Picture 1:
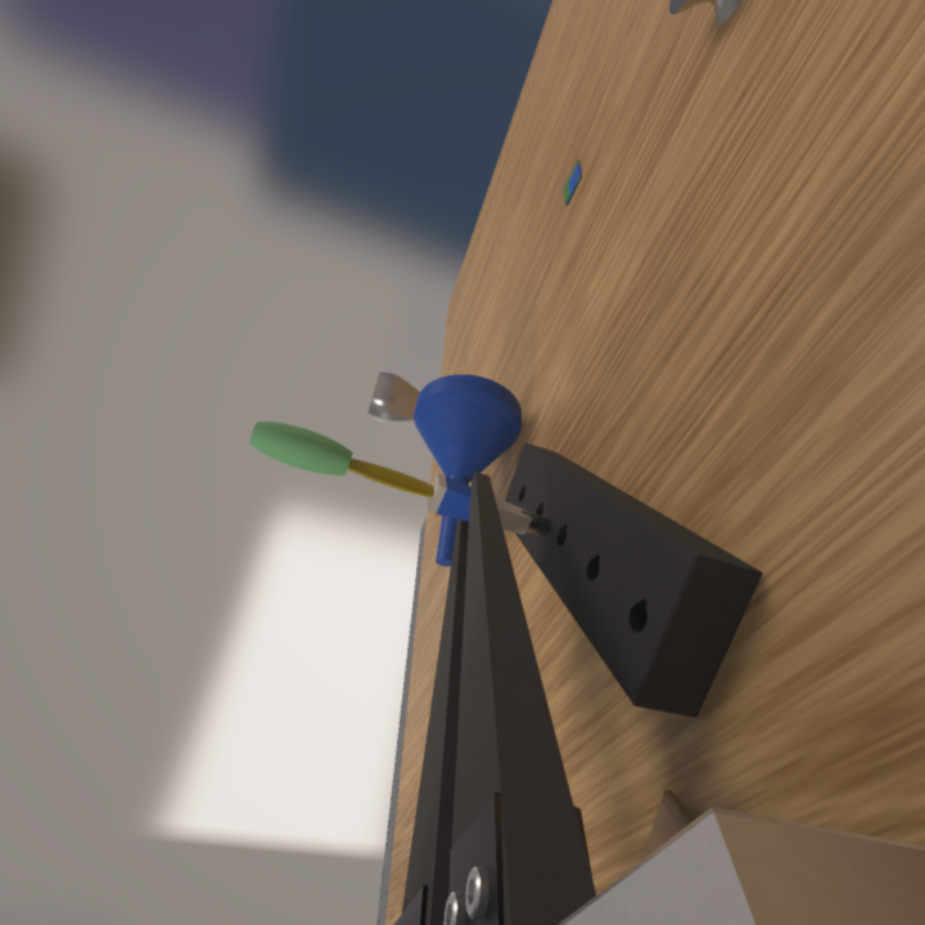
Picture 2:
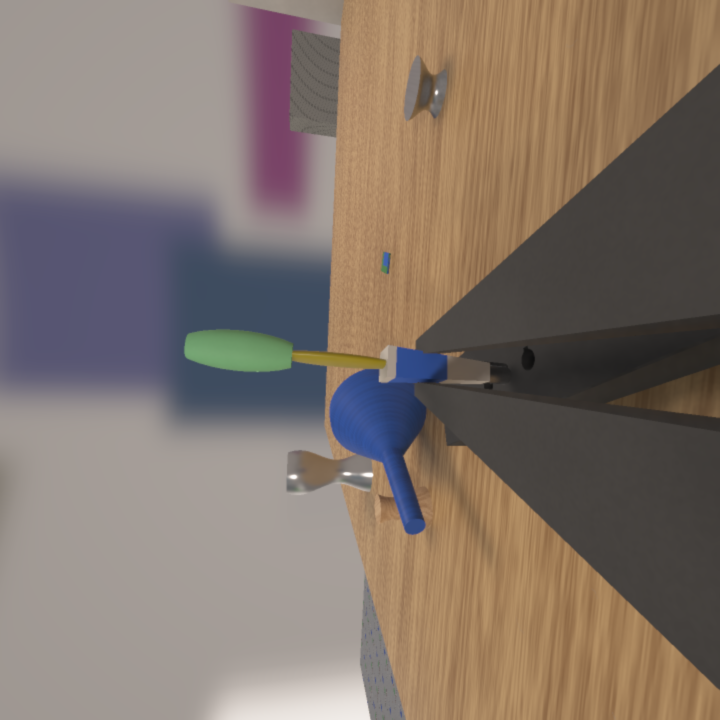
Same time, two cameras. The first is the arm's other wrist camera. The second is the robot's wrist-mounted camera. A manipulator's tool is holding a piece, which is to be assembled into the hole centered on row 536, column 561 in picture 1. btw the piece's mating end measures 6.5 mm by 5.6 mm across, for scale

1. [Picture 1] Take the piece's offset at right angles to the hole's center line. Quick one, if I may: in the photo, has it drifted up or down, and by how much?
Up, 1 mm
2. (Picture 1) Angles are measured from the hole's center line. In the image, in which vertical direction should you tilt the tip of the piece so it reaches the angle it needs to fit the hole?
Up
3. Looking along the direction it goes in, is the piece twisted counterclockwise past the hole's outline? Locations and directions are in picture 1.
No.
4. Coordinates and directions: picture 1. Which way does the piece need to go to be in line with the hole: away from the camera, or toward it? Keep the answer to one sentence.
It needs to go toward the camera.
